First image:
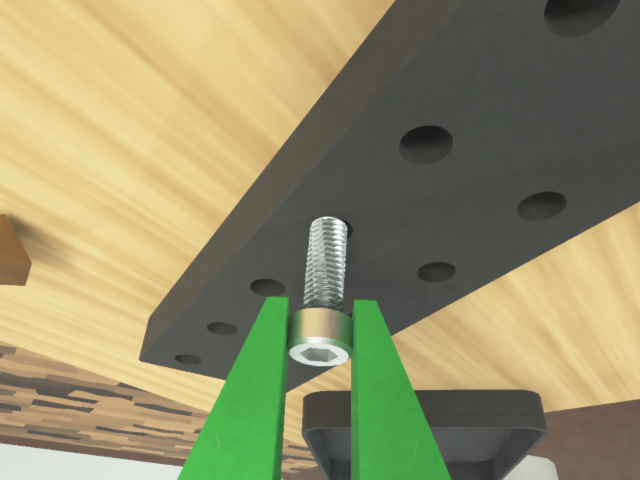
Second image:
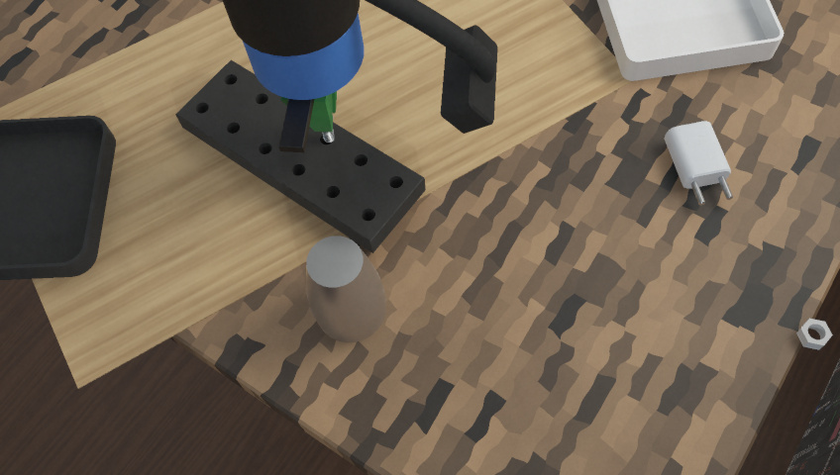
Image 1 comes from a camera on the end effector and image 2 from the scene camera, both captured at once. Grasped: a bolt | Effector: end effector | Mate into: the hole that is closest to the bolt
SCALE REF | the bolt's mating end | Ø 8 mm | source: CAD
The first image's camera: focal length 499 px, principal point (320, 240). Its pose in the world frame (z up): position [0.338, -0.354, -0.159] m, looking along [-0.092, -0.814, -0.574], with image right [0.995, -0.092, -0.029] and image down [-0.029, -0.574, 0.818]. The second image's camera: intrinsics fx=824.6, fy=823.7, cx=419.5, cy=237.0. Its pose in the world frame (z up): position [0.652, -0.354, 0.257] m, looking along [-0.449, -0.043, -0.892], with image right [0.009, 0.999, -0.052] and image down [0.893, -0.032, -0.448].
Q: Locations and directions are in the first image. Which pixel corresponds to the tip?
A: (328, 226)
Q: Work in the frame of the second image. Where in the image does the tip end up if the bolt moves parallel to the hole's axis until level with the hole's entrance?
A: (329, 138)
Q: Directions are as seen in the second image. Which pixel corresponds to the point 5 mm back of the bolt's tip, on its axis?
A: (328, 134)
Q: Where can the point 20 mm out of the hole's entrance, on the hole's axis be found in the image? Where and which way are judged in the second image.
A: (322, 122)
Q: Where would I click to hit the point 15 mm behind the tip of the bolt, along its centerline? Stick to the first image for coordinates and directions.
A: (324, 287)
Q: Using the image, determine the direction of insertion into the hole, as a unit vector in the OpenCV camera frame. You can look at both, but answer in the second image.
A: [0.05, 0.45, 0.89]
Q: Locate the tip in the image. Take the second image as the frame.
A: (329, 138)
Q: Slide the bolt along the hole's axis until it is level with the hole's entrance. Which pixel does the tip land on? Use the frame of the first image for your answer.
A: (328, 225)
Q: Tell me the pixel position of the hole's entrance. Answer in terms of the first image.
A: (331, 230)
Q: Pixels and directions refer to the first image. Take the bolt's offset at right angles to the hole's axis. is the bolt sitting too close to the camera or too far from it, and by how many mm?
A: too close to the camera, 2.0 mm
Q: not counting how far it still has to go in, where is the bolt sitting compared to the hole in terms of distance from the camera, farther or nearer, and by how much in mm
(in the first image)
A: nearer, 2.0 mm
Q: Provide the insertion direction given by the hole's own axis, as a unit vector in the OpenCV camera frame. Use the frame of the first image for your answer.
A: [0.03, -0.82, 0.57]
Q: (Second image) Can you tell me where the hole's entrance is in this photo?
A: (326, 139)
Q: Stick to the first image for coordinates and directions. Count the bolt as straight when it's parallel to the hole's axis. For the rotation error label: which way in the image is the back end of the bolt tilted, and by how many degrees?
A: Left, 3°
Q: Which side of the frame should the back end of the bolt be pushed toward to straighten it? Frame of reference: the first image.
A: Right
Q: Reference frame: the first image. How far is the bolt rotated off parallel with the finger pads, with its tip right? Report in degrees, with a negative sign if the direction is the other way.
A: 3
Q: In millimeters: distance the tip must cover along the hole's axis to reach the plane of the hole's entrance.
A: 0.3 mm
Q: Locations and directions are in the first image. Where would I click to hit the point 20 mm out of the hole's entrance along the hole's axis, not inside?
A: (329, 313)
